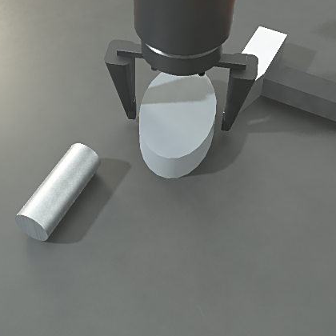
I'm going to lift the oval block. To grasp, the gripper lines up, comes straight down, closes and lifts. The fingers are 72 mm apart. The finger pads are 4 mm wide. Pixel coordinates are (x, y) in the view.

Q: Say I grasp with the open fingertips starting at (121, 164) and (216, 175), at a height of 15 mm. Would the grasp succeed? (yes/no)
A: no
